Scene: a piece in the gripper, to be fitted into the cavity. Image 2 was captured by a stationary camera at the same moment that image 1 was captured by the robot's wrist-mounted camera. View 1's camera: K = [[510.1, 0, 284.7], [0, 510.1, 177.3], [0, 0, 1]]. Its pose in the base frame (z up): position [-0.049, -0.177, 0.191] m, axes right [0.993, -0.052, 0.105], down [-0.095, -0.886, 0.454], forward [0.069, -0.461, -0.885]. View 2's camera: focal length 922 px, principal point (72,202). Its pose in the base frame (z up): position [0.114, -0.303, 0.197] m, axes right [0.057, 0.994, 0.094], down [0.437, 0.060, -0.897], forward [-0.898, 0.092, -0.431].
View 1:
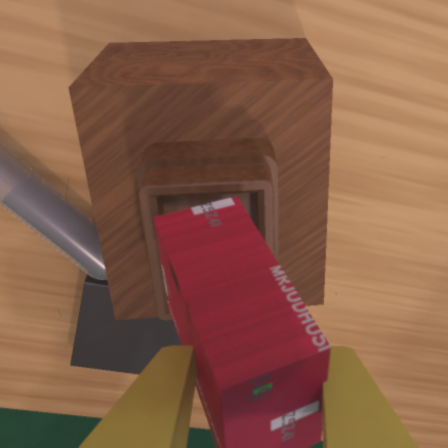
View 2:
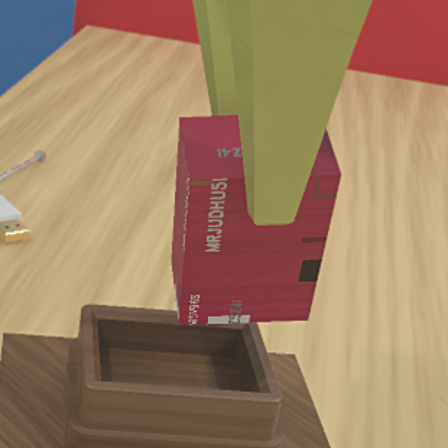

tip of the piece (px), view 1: (201,254)
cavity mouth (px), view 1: (212,255)
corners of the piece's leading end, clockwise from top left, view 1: (153,216), (236,195), (240,285), (168,308)
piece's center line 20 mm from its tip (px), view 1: (230,317)
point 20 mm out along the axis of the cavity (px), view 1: (210,305)
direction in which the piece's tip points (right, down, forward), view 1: [-0.42, -0.52, 0.74]
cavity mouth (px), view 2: (176,348)
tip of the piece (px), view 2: (237,290)
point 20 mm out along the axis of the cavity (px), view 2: (189,273)
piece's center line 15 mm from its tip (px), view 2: (243,245)
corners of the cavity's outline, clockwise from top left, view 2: (98,312), (242,323), (262,388), (101,376)
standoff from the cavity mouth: 15.8 mm
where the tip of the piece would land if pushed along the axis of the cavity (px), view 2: (225,349)
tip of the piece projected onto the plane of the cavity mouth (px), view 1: (203,218)

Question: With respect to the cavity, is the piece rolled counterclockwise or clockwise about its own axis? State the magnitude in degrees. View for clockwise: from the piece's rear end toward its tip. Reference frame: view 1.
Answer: 1° counterclockwise

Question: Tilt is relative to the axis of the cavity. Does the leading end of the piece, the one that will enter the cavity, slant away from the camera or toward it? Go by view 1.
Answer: toward

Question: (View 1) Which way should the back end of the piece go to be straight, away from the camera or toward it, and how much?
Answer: Toward the camera, 5 degrees.

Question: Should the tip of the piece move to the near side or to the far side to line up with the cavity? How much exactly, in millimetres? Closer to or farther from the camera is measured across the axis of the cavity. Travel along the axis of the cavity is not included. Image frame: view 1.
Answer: 11.5 mm to the far side

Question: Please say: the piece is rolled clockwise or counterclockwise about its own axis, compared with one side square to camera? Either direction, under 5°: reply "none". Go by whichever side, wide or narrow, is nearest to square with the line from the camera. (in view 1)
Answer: clockwise

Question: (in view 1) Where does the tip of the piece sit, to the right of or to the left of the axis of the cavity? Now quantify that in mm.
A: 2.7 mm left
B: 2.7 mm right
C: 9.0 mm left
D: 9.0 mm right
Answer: A

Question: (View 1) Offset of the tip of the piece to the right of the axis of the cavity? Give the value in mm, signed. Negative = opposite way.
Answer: -2.7

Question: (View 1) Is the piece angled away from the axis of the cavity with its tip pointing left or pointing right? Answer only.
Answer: left

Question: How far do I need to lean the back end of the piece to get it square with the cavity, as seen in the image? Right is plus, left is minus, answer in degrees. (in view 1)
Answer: -19°

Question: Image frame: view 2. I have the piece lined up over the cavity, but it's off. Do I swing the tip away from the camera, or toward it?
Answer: Toward the camera.
